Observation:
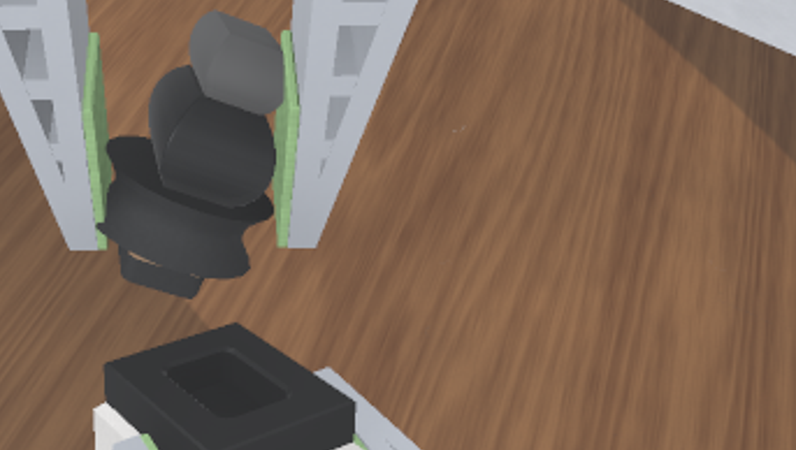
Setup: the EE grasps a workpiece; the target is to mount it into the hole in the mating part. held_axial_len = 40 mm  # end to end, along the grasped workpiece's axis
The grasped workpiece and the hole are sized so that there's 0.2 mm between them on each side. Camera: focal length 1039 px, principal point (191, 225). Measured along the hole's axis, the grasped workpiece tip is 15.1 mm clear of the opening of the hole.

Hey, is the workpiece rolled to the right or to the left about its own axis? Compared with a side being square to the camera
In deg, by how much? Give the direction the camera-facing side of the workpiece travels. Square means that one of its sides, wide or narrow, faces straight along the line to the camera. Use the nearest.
13.5 degrees right

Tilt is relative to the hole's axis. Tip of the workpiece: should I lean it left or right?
Right.

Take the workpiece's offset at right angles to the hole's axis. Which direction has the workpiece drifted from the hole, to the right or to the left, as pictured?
It has drifted to the left.

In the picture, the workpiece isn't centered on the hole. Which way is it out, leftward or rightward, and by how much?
Leftward, 11 mm

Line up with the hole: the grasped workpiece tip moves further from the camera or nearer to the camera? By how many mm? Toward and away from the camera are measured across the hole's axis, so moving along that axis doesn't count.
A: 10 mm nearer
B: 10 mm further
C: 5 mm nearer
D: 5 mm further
A

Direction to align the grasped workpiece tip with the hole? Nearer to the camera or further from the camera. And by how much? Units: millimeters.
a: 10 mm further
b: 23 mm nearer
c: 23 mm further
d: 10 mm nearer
d

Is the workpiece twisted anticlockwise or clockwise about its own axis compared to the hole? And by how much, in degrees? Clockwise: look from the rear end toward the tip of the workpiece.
25.9 degrees clockwise

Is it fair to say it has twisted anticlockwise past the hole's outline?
No

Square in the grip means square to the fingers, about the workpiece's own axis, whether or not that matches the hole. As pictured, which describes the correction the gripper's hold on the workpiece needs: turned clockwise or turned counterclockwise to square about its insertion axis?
It needs to be turned clockwise.
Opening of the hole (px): (225, 380)
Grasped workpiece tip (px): (154, 266)
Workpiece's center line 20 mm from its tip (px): (199, 153)
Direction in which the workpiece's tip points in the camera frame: [-0.36, 0.87, 0.33]
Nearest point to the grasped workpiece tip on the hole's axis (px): (225, 292)
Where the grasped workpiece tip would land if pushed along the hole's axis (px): (156, 351)
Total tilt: 21.7 degrees
